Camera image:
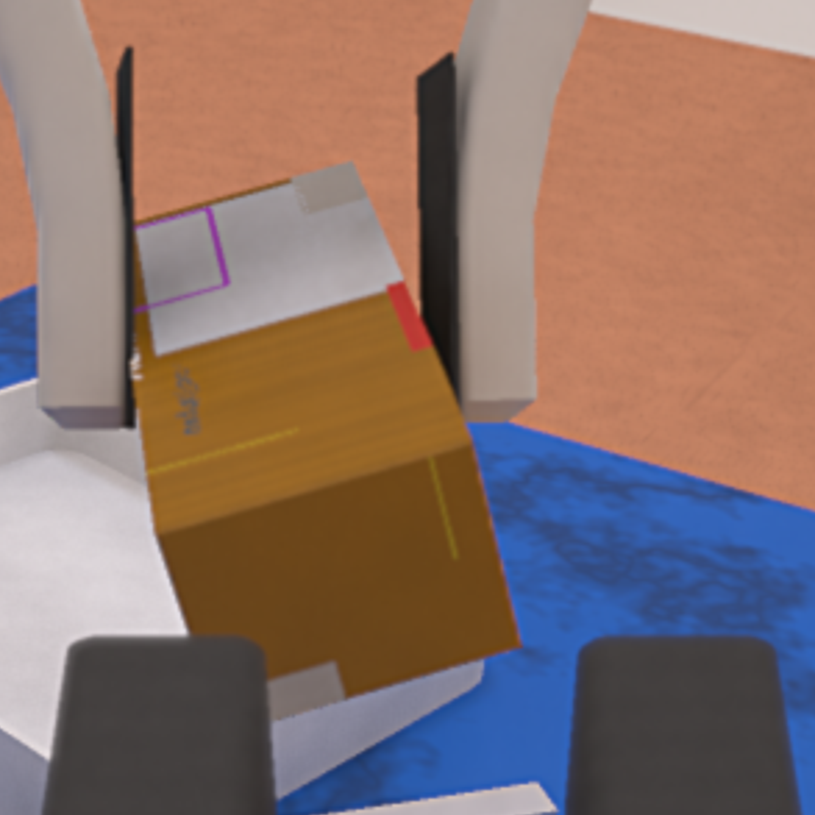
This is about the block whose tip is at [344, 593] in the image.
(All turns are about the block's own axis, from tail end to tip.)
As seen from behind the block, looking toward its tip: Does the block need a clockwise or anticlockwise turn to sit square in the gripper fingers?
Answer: anticlockwise
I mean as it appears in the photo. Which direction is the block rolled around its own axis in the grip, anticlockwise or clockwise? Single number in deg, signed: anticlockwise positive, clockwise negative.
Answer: 17
